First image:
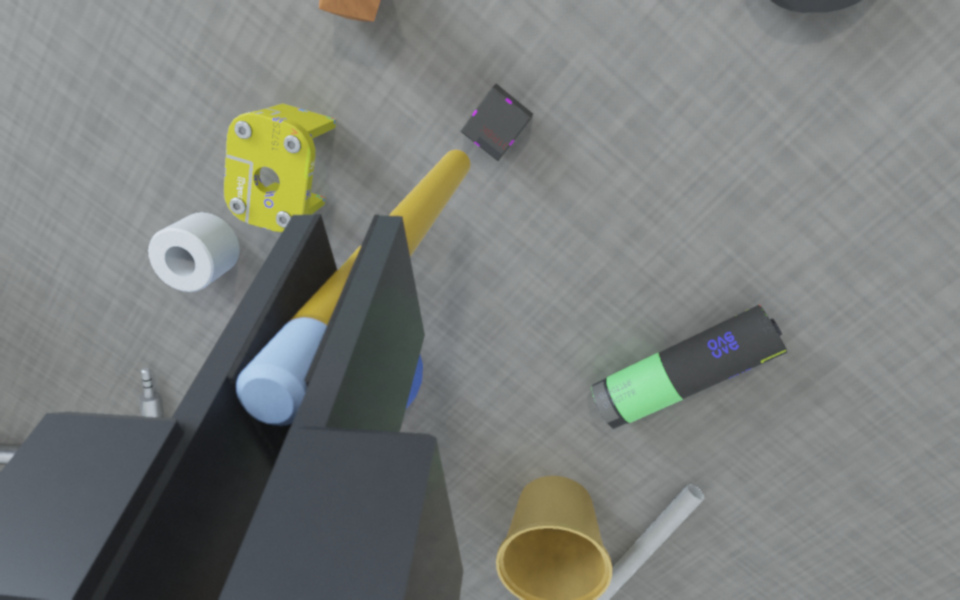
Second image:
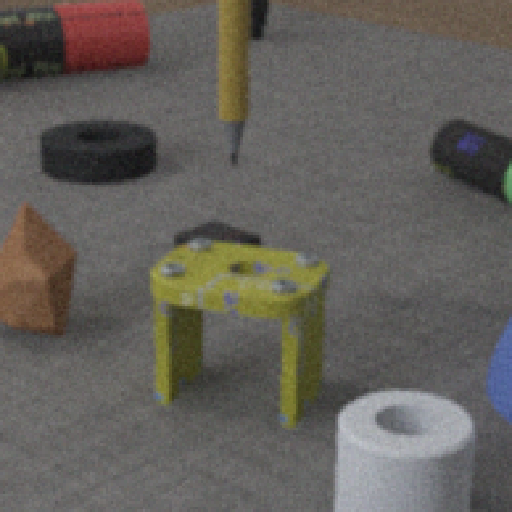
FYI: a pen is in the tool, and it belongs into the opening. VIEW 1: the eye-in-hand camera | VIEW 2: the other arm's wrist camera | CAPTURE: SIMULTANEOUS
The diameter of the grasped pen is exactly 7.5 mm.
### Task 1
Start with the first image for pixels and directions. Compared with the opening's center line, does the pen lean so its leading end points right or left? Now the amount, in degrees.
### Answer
0°
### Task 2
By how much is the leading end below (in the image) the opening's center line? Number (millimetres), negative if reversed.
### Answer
-10.1
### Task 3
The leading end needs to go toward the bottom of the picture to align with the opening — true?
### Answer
Yes
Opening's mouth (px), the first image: (266, 180)
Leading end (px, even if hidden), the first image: (464, 154)
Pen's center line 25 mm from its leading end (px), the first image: (447, 175)
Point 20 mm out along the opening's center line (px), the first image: (233, 198)
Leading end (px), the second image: (233, 164)
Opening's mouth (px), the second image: (248, 268)
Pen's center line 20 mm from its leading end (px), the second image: (233, 85)
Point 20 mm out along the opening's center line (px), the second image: (249, 175)
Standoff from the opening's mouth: 2.8 mm
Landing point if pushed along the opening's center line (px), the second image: (233, 175)
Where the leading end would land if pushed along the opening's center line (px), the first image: (465, 152)
